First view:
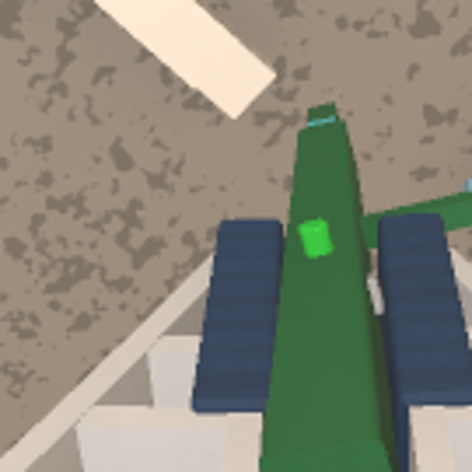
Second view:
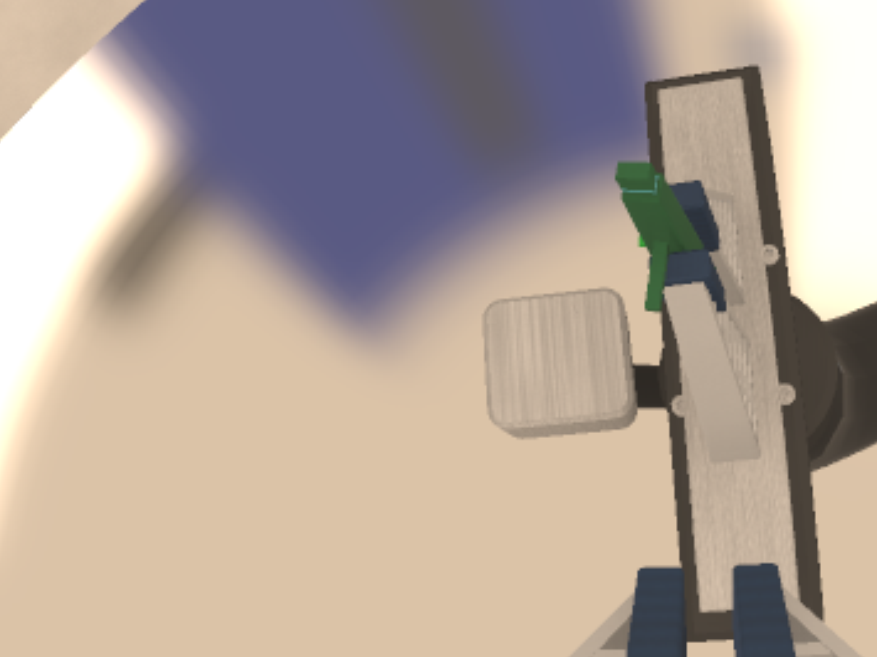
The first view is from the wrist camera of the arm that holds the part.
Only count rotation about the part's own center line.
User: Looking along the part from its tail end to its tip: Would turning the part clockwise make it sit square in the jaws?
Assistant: Yes
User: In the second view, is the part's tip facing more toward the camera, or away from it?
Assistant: Toward
